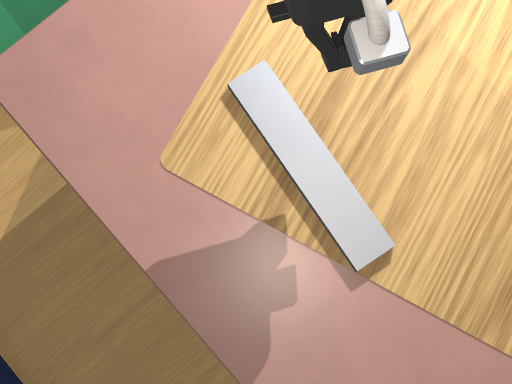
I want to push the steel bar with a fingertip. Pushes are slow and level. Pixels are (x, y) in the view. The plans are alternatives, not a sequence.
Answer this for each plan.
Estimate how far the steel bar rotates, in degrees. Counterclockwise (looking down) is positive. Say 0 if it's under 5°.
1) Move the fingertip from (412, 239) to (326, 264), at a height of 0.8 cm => -30
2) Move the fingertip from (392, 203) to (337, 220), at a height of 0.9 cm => -19
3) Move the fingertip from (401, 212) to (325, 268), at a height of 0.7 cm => -32
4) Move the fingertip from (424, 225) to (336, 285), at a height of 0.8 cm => -29
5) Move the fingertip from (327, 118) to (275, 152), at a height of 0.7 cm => 27
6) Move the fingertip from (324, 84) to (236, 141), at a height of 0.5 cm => 35
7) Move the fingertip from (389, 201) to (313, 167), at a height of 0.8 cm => -13
